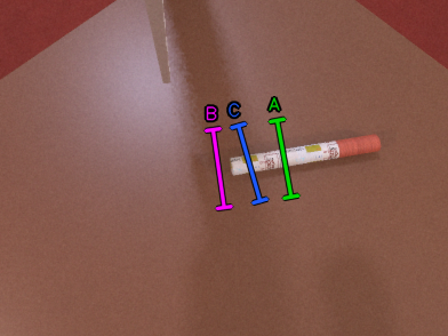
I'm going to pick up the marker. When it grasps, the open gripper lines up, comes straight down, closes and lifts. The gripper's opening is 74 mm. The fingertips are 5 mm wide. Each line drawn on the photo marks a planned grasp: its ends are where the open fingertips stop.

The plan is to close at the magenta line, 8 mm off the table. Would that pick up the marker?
No
